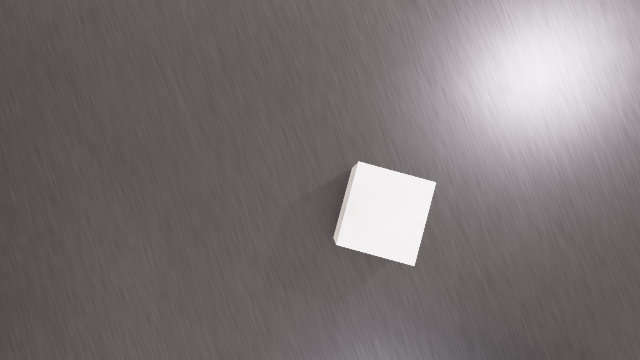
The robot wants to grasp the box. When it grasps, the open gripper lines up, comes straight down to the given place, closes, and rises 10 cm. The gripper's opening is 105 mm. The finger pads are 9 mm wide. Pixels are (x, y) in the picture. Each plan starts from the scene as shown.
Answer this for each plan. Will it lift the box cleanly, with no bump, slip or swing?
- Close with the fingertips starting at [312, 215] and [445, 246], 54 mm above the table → Yes
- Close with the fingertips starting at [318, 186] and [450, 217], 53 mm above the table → Yes
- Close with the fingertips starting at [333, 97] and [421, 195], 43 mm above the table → No
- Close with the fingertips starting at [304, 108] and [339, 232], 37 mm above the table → No
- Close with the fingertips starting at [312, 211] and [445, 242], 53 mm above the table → Yes
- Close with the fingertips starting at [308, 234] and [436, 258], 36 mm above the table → Yes
